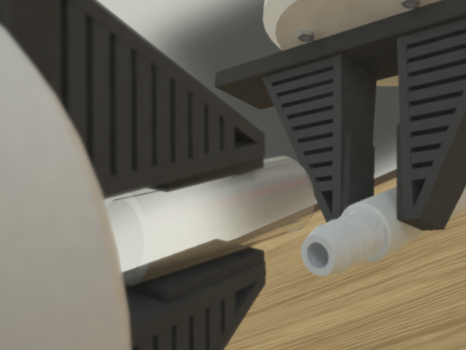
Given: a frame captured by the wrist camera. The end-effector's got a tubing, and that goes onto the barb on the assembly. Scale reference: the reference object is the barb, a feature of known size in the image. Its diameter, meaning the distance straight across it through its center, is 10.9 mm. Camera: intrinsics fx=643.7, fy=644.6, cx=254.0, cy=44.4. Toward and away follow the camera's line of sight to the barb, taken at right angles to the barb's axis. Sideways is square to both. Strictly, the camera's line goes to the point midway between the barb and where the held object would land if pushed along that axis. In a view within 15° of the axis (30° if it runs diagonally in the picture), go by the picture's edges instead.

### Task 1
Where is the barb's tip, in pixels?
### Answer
(317, 255)
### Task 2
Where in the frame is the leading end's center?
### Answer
(286, 193)
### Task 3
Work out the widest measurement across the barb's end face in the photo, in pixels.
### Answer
43 px
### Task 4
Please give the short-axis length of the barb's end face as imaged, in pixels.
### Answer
32 px
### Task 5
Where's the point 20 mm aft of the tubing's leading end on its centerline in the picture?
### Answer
(209, 213)
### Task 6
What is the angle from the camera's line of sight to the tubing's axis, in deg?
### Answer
44 degrees
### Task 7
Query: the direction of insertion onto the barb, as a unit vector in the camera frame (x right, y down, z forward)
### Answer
[0.62, -0.01, 0.79]
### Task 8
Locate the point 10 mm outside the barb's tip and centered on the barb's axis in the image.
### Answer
(290, 268)
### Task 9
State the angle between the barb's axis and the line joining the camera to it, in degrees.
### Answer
37 degrees
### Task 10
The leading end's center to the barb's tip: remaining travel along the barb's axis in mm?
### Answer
12.2 mm
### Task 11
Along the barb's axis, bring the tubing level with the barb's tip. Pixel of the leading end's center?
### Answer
(320, 182)
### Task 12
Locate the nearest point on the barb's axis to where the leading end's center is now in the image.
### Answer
(283, 271)
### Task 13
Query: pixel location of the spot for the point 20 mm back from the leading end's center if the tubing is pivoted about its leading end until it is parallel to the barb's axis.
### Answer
(218, 215)
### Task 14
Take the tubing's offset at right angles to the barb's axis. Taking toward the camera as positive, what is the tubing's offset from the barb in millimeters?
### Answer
7.7 mm
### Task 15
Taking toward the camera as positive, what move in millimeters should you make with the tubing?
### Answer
-7.7 mm
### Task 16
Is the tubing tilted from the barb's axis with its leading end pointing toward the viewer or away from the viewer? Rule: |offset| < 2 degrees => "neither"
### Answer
Toward
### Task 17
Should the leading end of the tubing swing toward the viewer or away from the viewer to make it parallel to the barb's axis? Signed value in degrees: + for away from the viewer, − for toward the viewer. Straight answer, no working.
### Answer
6
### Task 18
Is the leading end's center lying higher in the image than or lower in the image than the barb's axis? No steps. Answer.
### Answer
Higher
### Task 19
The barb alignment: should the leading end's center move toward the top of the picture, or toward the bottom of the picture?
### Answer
Down
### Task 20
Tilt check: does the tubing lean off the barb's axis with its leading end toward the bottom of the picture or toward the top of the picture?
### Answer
Down
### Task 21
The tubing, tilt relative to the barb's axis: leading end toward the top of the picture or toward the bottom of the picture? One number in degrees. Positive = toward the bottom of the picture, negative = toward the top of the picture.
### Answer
3
